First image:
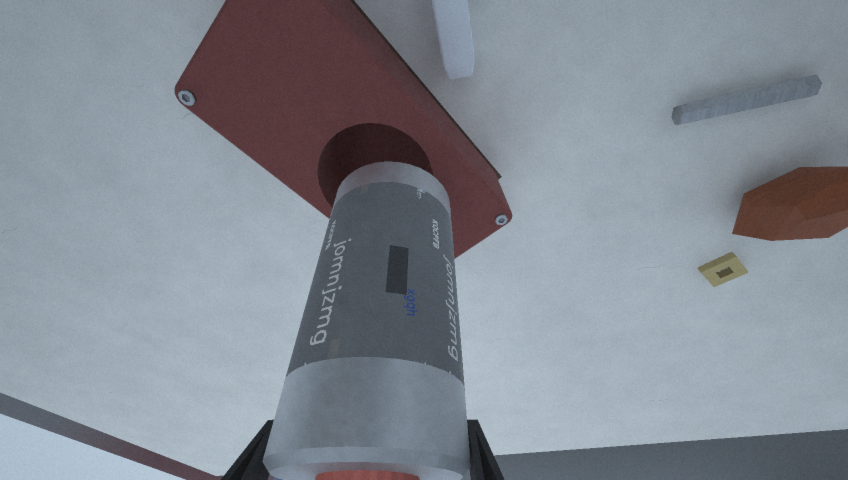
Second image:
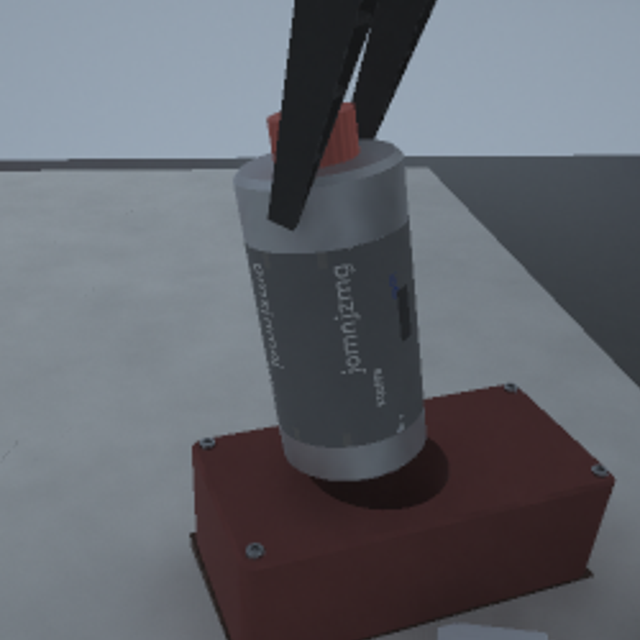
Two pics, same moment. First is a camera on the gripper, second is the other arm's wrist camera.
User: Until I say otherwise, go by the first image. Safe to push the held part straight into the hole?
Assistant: No. Swing the held part's back end 2.5° left and 11.1° closer to the camera, pivoting on its leading end. Shift the held part 9.3 mm left and 3.8 mm closer to the camera. Then slide it straight in.
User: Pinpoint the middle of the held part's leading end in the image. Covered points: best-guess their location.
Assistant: [393, 206]
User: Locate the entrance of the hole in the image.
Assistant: [375, 181]
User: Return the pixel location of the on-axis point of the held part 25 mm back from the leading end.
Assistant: [389, 252]
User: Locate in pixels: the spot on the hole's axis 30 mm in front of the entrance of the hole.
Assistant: [366, 218]
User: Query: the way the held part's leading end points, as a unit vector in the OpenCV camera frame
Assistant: [0.00, -0.74, 0.67]
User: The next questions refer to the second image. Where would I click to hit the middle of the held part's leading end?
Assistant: [354, 443]
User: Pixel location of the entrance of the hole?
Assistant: [376, 461]
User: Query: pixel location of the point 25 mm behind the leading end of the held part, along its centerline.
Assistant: [345, 376]
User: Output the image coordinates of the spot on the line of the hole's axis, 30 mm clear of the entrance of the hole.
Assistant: [384, 387]
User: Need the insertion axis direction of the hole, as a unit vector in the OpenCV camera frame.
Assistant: [-0.04, 0.83, 0.56]
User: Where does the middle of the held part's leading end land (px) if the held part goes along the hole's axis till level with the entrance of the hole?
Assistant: [352, 470]
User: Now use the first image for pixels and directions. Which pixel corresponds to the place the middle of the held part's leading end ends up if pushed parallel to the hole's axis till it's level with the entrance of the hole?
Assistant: [395, 193]
